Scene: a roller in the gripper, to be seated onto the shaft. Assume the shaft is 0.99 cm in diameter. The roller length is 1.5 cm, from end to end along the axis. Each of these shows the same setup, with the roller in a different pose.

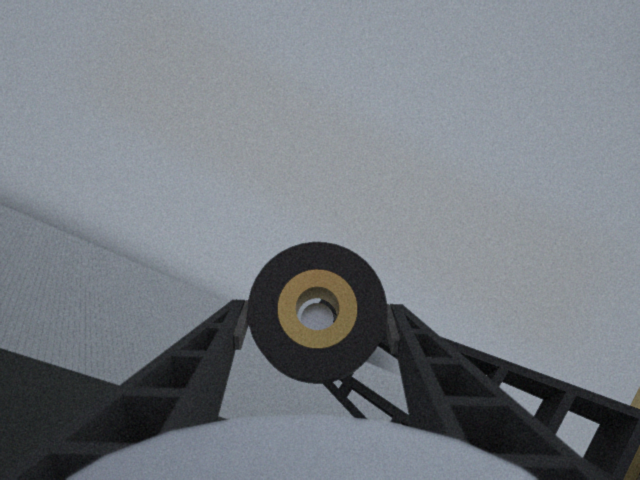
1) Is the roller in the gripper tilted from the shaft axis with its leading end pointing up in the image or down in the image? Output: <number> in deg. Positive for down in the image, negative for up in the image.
0
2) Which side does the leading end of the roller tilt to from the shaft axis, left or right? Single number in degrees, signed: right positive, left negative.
0
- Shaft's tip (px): (317, 318)
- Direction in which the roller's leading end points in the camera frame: [-0.01, 0.33, 0.95]

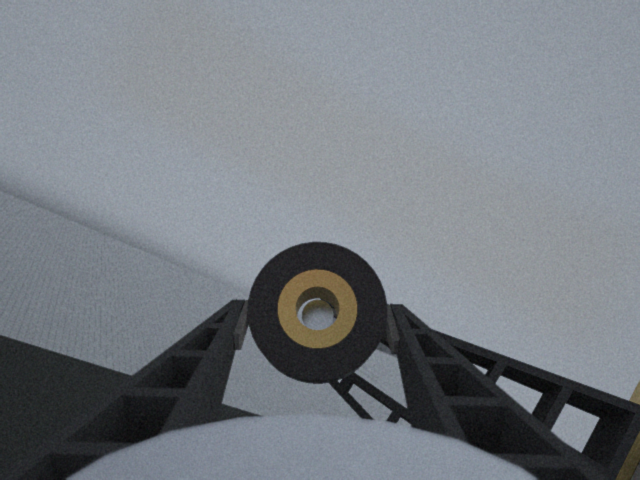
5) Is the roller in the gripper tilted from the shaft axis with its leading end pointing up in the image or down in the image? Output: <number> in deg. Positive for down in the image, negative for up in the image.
1
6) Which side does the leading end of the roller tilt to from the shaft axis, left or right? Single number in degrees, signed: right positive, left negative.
-2
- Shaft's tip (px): (317, 315)
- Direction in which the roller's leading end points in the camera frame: [-0.01, 0.33, 0.95]

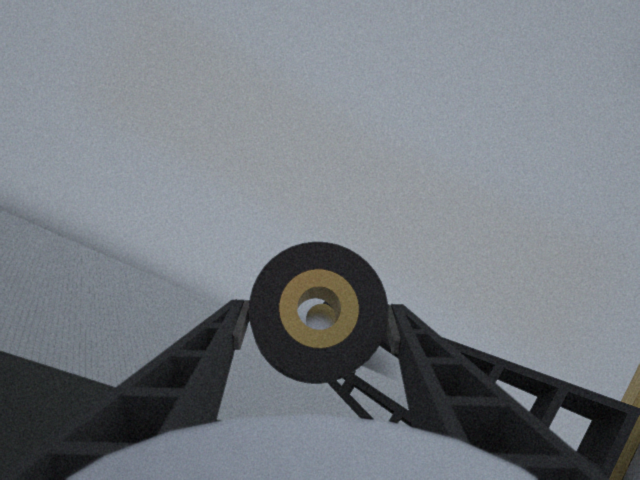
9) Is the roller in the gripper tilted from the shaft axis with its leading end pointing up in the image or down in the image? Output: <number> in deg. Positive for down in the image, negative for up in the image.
0
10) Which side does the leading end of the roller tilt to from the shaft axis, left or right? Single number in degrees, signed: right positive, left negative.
-4
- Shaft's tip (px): (321, 318)
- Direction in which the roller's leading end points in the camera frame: [-0.08, 0.33, 0.94]

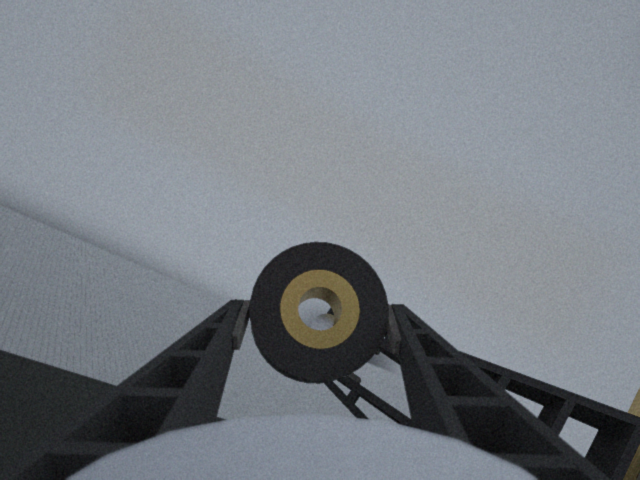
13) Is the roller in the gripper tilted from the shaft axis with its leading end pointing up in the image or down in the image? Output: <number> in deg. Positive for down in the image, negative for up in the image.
0
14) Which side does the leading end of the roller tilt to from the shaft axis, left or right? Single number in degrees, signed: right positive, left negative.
-6
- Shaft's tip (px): (326, 329)
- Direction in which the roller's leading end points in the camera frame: [-0.11, 0.32, 0.94]

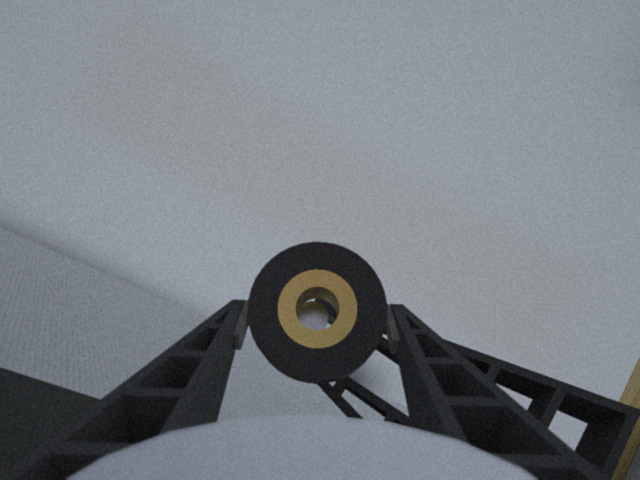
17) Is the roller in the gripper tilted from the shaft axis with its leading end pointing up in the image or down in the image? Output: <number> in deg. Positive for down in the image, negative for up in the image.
-2
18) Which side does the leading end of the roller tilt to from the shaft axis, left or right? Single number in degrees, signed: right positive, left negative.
2
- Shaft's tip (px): (312, 316)
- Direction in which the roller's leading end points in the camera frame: [-0.01, 0.33, 0.95]

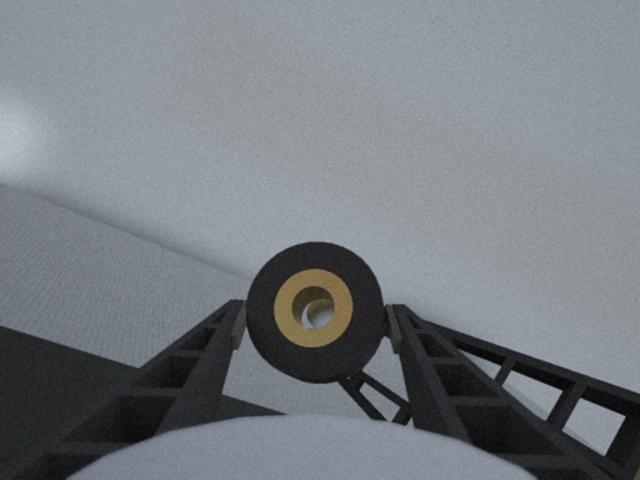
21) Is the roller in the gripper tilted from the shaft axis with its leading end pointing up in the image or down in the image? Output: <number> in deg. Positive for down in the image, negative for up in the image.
1
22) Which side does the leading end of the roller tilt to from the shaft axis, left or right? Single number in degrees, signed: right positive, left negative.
1
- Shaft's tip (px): (322, 313)
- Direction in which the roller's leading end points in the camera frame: [0.16, 0.34, 0.93]

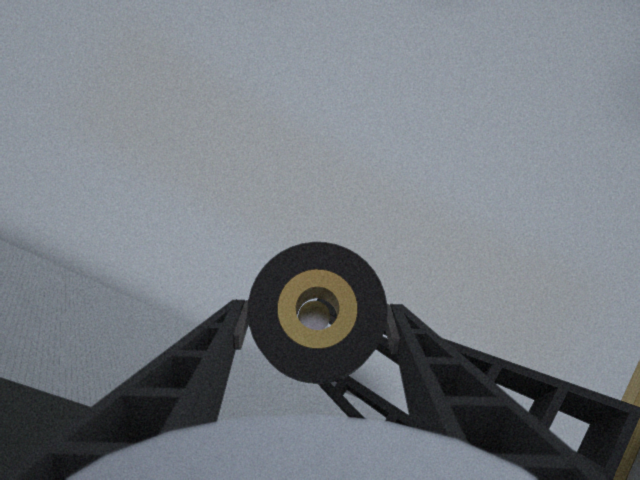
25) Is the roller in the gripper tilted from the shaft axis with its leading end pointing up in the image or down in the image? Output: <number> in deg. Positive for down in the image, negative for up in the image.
-3
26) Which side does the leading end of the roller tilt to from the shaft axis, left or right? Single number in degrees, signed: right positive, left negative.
2
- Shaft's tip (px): (314, 316)
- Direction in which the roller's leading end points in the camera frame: [-0.01, 0.33, 0.95]

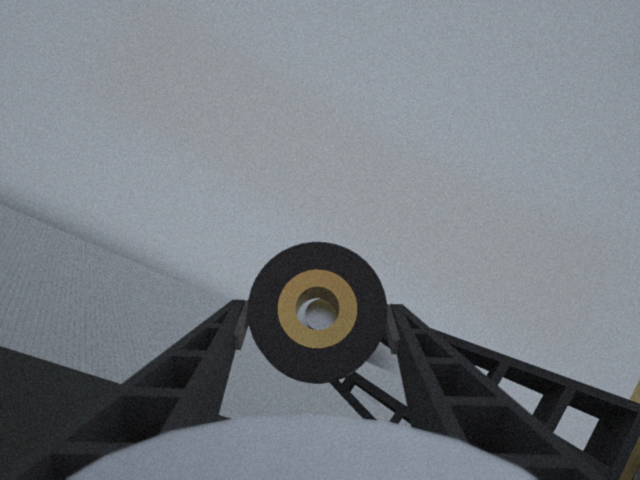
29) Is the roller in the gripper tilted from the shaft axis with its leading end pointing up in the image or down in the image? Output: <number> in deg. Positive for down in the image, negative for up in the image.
0
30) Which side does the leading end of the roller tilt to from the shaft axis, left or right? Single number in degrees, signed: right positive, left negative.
0
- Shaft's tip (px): (320, 314)
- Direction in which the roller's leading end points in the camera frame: [-0.01, 0.33, 0.95]
